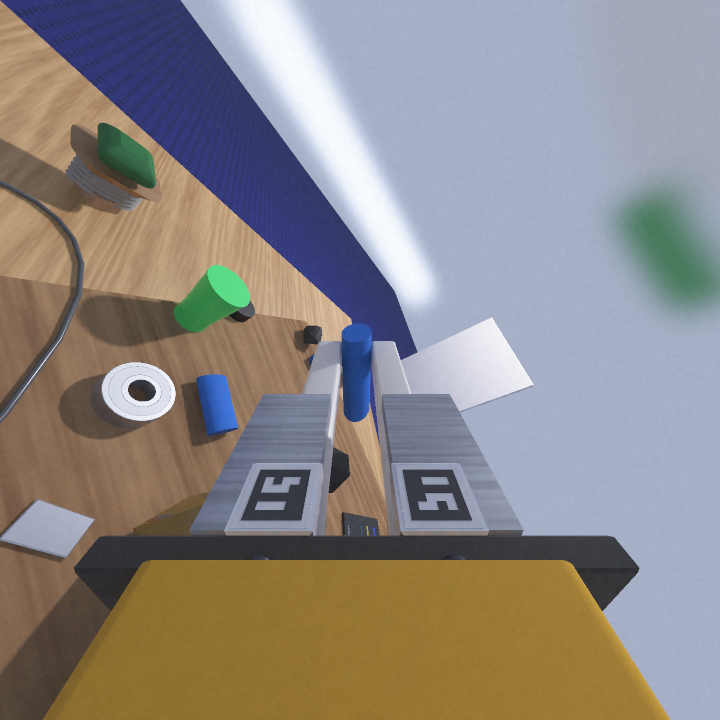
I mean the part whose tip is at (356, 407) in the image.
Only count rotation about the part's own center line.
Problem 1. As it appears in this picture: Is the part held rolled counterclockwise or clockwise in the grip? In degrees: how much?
6.8° clockwise
